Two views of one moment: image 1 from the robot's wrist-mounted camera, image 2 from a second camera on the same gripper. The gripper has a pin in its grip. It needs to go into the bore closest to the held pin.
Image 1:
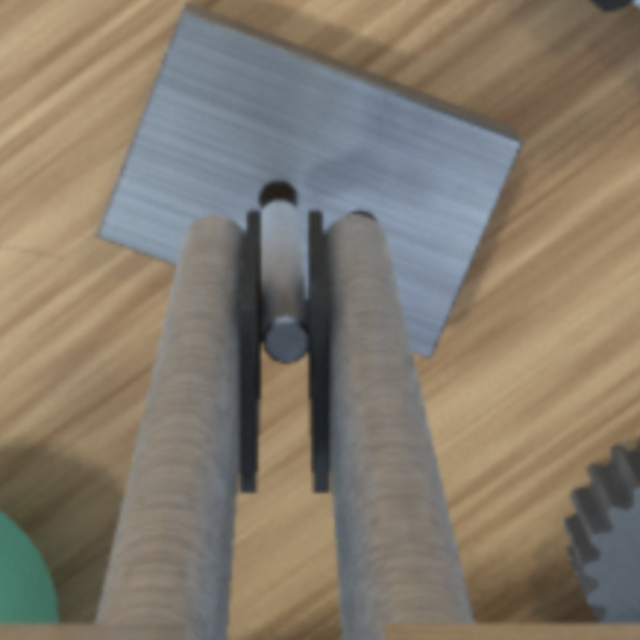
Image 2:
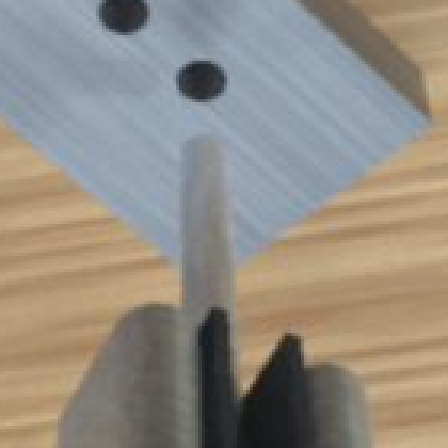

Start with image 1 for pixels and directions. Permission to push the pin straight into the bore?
Yes. It's lined up and straight, so push it straight in.
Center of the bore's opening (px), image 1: (278, 199)
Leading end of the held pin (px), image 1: (279, 218)
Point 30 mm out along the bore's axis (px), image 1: (283, 285)
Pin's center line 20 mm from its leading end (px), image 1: (282, 278)
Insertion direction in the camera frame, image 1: [-0.02, -0.17, 0.99]
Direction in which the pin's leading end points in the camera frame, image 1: [-0.02, -0.17, 0.99]
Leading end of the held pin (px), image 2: (203, 151)
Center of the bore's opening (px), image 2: (201, 81)
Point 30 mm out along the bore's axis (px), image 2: (210, 381)
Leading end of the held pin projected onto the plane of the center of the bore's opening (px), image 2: (201, 82)
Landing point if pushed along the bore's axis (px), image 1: (278, 198)
